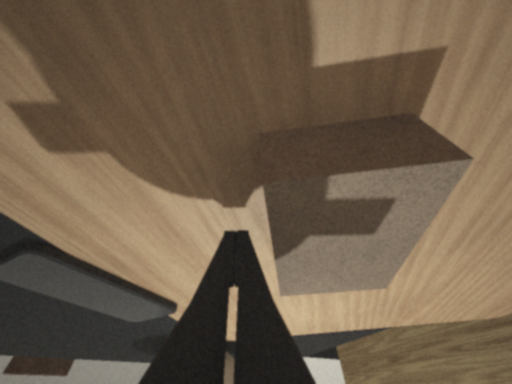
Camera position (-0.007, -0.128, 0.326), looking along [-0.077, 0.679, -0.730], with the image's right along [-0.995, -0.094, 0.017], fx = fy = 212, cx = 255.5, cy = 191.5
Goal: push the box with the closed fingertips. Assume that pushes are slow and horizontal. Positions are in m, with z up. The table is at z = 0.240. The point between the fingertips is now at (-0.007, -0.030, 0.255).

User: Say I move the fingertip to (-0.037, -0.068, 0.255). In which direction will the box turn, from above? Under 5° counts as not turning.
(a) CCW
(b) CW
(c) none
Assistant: b

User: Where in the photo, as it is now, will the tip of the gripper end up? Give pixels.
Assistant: (306, 185)

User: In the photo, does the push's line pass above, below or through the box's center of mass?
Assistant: Above it
